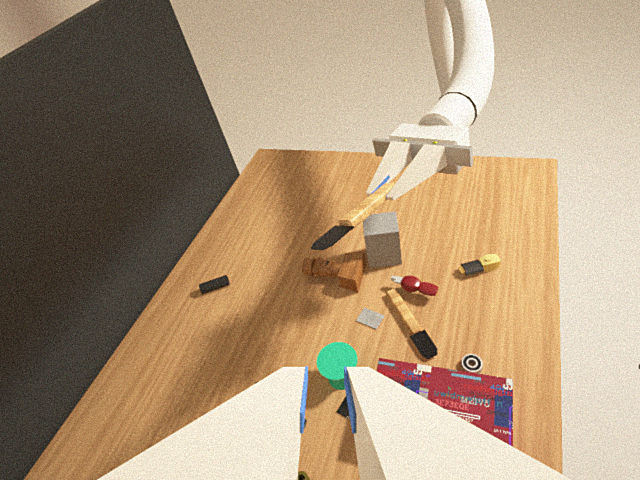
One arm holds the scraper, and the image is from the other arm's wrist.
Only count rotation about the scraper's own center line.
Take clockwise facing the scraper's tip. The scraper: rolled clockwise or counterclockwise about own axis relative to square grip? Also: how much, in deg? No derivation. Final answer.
Counterclockwise, 11 degrees
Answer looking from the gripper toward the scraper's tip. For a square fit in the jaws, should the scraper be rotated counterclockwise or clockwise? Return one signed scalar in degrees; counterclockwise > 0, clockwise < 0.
11
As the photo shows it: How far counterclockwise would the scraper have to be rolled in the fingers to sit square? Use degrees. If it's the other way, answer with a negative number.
-11
